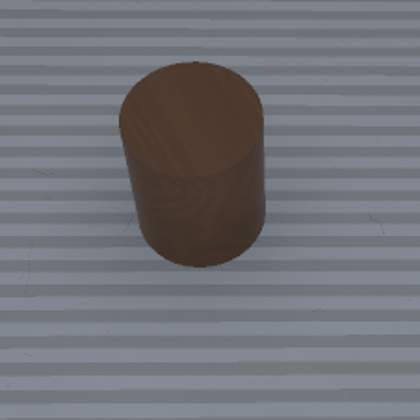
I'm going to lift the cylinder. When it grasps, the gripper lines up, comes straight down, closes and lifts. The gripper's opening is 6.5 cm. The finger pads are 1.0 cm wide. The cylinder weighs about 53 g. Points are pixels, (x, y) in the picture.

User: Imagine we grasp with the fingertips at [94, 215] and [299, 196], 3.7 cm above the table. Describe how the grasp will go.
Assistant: It slips out as the fingers close.
